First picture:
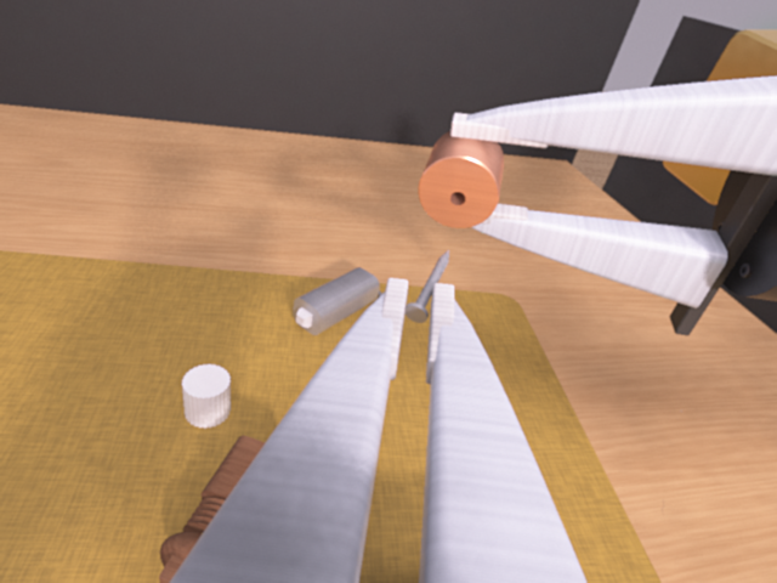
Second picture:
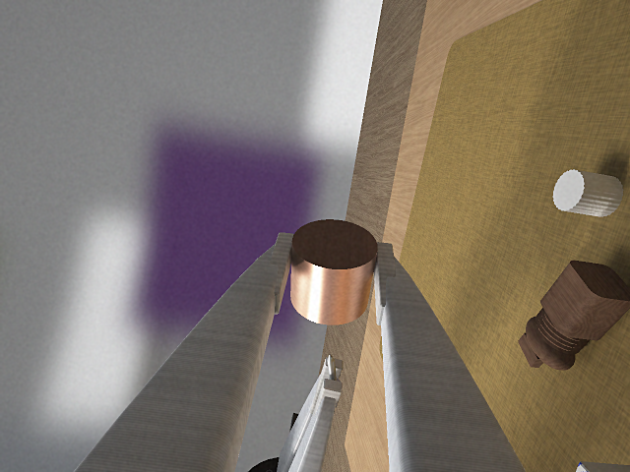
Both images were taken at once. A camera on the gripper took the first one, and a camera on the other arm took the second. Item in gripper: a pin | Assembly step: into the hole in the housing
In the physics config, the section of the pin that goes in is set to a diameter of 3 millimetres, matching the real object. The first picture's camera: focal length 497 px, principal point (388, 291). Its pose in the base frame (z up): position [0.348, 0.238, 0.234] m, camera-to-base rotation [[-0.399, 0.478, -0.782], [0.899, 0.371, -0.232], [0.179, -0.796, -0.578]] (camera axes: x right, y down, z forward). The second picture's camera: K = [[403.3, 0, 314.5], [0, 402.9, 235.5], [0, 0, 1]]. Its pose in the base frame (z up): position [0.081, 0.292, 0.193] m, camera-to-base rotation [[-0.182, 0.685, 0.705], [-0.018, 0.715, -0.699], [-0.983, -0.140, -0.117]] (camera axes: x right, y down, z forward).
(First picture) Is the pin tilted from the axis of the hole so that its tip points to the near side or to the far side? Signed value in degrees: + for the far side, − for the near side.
-9
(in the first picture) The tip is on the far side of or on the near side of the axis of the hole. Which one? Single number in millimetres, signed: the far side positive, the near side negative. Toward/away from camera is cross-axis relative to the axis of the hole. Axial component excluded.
0.9
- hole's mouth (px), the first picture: (457, 198)
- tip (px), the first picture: (448, 250)
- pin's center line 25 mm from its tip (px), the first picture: (417, 311)
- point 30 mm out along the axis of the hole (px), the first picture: (443, 250)
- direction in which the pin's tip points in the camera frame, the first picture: [0.41, -0.69, 0.60]
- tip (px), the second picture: (329, 354)
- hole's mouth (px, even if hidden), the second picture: (333, 297)
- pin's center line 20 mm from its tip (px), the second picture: (333, 379)
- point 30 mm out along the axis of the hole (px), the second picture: (327, 354)
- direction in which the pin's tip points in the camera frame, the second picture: [-0.09, -0.72, -0.69]
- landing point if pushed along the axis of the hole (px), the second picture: (336, 300)
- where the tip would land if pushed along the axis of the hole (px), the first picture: (461, 202)
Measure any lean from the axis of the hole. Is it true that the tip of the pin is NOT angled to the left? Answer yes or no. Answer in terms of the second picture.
no
